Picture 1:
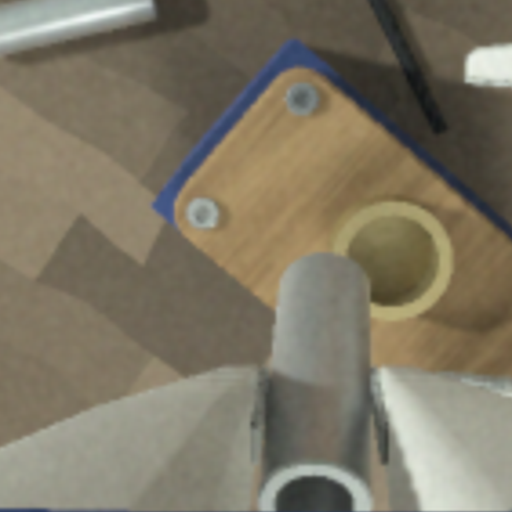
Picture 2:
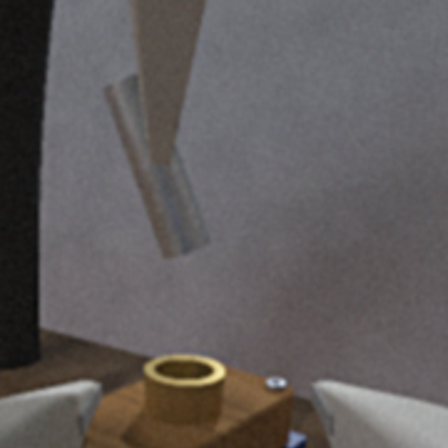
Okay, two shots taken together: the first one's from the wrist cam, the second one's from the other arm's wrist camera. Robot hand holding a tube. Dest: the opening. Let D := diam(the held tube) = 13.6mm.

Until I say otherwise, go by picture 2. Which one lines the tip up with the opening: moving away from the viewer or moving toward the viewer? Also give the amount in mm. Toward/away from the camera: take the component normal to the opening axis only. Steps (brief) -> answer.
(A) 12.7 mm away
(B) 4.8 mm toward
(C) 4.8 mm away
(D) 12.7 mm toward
Tip at [187, 250], opening at [184, 369]
Gap along the axis ≈ 28.3 mm
Pushed straight in, it lands at [183, 352]
Its miss has a component of 16.7 px away from the viewer
Scale that way ≈ 1.31 px/mm
Offset = 16.7 / 1.31 = 12.7 mm
Answer: D

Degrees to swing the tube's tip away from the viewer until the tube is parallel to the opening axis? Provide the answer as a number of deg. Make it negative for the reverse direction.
+3

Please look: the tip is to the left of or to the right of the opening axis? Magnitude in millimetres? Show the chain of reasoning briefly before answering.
Tip at [187, 250], opening at [184, 369]
Gap along the axis ≈ 28.3 mm
Pushed straight in, it lands at [183, 352]
Its miss has a component of 1.6 px to the left
Scale that way ≈ 3.78 px/mm
Offset = 1.6 / 3.78 = 0.4 mm
Answer: Left, 0.4 mm

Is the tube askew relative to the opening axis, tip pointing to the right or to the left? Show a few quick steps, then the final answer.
Tip at [187, 250]
30 mm back along its center line: [148, 141]
If it were straight, that would be at [192, 134]
The difference has a component of 43.4 px to the left
At about 3.91 px/mm, that's 43.4 / 3.91 = 11.1 mm
Its rear end leans asin(11.1 / 30) = 22° that way, so its tip points to the right
Answer: Right
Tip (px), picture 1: [324, 291]
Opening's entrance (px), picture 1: [392, 261]
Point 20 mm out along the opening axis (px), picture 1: [405, 282]
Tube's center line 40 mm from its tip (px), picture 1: [316, 466]
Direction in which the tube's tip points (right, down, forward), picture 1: [0.03, -0.52, 0.85]
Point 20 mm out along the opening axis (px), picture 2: [187, 293]
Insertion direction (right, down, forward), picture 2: [-0.04, 0.95, 0.30]
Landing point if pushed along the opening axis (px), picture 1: [317, 260]
